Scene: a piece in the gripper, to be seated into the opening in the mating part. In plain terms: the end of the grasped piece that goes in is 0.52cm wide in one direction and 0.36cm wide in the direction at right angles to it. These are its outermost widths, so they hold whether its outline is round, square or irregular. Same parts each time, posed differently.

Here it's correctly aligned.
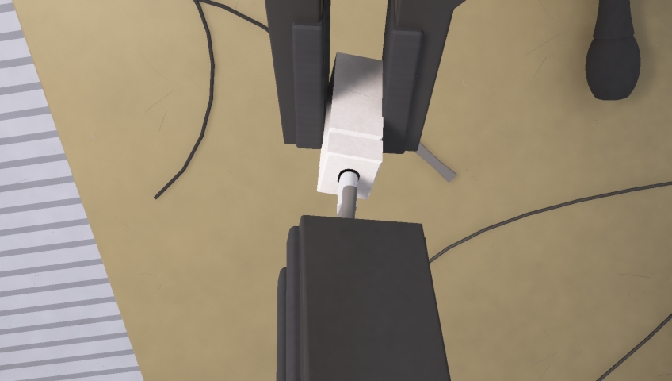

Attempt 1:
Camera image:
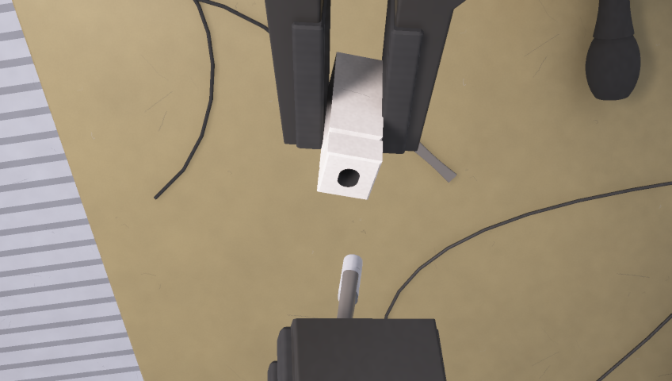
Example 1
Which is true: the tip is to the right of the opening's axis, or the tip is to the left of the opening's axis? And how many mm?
Right, 2 mm
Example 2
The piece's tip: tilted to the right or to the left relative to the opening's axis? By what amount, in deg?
Right, 5 deg
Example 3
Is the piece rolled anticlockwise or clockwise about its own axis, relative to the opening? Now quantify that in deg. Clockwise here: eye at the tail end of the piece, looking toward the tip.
Anticlockwise, 10 deg
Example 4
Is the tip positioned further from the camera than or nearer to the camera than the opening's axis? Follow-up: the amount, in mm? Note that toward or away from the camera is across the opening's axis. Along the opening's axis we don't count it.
Further, 1 mm
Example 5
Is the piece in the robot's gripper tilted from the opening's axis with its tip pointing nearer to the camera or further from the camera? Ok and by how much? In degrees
Further, 5 deg
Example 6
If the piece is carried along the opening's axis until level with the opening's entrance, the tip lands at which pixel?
(357, 183)
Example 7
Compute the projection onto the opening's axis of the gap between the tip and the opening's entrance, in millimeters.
20 mm

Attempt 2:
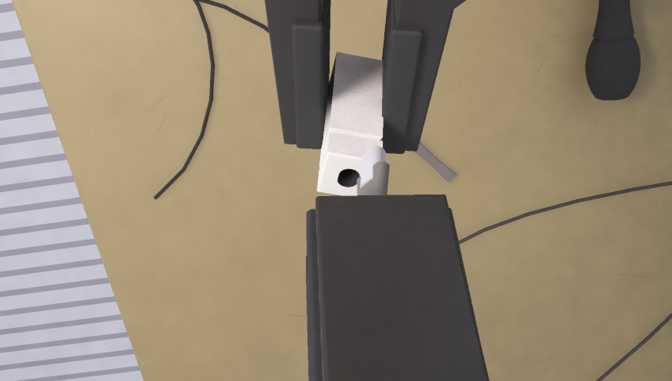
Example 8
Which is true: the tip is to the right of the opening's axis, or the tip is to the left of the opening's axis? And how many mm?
Right, 5 mm
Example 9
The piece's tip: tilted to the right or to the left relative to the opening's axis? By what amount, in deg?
Right, 1 deg
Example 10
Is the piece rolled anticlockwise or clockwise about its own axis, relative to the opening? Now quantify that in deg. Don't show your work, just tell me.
Clockwise, 23 deg
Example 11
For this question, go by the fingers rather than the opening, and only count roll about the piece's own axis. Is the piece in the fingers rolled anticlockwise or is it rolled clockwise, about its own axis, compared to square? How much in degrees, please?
Clockwise, 31 deg
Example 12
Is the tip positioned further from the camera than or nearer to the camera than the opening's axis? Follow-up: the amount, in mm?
Nearer, 8 mm
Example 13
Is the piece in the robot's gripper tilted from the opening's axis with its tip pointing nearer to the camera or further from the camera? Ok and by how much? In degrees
Nearer, 2 deg
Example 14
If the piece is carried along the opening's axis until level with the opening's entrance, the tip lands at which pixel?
(373, 151)
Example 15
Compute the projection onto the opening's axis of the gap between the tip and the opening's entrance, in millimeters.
1 mm

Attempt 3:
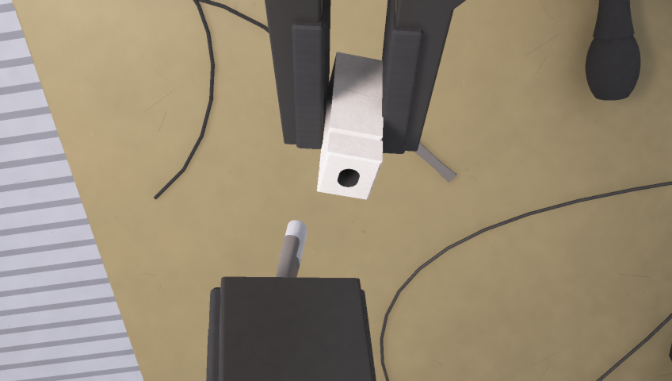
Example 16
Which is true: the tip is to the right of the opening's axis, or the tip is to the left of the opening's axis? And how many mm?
Left, 9 mm
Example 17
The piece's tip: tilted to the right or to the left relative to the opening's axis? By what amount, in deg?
Right, 5 deg
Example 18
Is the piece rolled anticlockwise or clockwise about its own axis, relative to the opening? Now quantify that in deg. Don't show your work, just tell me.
Anticlockwise, 12 deg
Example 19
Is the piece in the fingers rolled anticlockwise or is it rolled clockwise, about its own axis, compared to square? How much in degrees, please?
Anticlockwise, 13 deg
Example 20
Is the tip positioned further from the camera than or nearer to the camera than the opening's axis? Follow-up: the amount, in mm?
Nearer, 1 mm
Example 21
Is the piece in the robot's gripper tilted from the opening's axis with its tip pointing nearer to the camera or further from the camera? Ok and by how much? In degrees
Further, 3 deg
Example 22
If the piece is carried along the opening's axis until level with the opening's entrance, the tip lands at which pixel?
(304, 171)
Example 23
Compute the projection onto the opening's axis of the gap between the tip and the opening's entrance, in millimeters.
14 mm

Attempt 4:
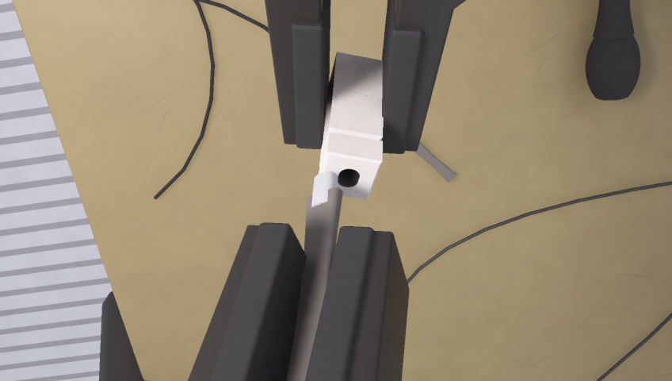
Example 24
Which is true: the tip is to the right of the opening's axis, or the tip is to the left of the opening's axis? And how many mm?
Left, 5 mm
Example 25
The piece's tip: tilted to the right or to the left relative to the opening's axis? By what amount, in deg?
0 deg
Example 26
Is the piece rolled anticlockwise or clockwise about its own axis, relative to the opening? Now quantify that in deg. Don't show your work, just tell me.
Clockwise, 45 deg
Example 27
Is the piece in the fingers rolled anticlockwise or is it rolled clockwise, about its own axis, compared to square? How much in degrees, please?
Anticlockwise, 22 deg
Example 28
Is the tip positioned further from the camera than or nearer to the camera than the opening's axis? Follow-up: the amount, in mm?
0 mm
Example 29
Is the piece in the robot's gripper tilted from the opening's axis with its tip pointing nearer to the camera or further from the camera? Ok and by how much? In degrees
0 deg
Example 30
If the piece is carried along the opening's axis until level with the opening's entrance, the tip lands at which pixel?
(326, 177)
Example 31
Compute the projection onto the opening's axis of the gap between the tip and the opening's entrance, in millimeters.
0 mm

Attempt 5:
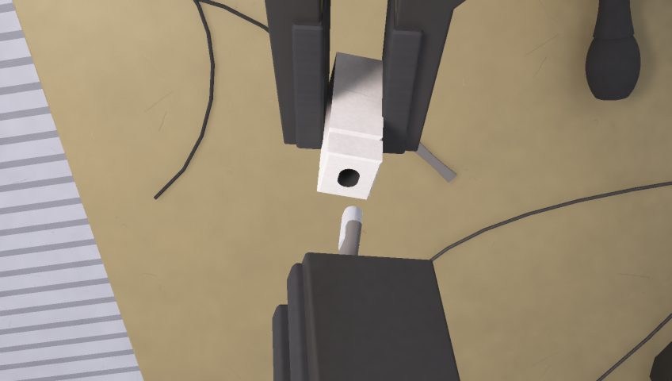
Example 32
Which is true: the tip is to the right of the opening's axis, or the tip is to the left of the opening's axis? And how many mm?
Right, 1 mm
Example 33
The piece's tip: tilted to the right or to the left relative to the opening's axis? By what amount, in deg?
Right, 2 deg
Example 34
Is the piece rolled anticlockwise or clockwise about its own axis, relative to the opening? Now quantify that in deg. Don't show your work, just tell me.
Clockwise, 4 deg
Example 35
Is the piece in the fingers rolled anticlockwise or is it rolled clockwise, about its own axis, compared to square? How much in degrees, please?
0 deg
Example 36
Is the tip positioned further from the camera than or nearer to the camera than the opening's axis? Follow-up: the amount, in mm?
0 mm
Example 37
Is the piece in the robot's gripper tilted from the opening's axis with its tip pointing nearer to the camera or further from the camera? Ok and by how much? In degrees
Further, 4 deg
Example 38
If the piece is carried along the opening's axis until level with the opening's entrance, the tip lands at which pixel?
(354, 178)
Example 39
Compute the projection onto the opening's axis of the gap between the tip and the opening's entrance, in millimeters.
9 mm

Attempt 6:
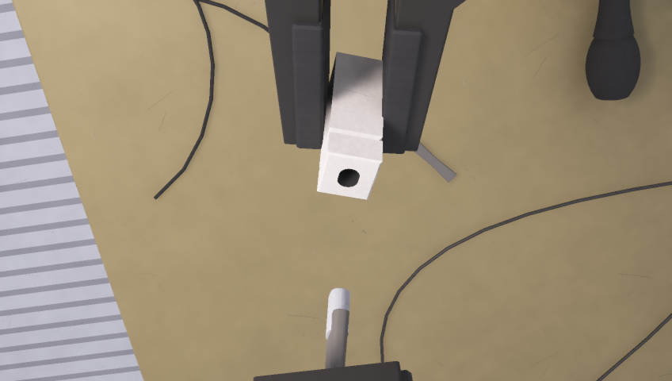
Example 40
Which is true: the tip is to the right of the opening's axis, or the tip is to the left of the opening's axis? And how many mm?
0 mm
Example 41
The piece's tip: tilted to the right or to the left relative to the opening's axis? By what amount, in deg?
0 deg
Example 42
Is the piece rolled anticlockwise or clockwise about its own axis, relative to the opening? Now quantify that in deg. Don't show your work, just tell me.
0 deg
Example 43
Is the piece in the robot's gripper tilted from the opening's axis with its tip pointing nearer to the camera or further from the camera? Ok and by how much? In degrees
0 deg
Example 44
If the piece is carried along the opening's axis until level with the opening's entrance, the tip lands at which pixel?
(346, 178)
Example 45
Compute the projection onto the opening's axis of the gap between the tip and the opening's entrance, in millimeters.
27 mm

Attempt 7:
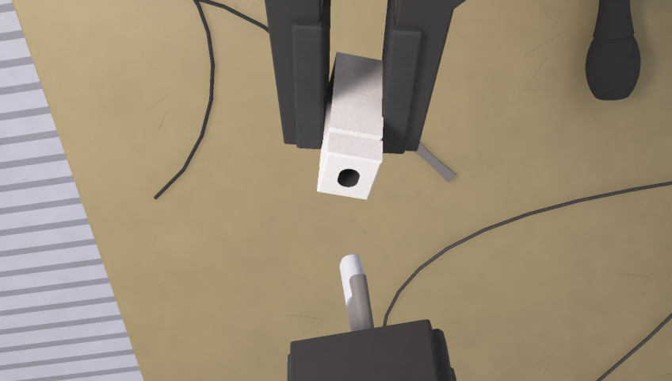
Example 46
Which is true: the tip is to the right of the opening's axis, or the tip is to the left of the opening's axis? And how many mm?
Right, 1 mm
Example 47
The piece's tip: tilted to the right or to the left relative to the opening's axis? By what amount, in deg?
Left, 12 deg
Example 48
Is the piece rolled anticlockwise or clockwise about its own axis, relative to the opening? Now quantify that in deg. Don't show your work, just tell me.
0 deg
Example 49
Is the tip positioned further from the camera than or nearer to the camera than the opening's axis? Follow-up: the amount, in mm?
Nearer, 3 mm
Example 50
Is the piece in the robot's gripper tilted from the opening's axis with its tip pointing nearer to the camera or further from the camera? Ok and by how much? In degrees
Nearer, 2 deg
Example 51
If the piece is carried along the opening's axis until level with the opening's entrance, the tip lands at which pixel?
(355, 169)
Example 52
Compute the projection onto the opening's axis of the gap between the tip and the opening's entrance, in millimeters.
22 mm
